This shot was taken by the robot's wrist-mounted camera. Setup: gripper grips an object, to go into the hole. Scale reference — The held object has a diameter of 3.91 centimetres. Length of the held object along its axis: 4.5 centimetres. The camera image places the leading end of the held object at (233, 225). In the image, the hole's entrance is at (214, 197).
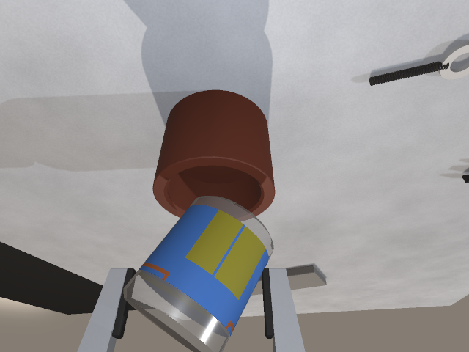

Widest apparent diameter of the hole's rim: 94 px
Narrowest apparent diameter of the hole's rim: 52 px
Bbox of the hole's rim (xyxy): [166, 167, 261, 219]
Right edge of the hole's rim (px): (261, 198)
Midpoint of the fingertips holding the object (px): (198, 269)
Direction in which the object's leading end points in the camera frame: [0.50, -0.66, 0.56]
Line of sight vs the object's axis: 64°
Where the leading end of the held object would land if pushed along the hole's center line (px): (233, 198)

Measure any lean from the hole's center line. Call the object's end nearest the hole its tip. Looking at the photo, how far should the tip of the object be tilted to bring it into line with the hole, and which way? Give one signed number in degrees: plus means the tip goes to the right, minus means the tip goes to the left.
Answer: -30°

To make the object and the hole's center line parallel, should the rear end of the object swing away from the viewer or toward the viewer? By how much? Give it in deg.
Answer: 1° away
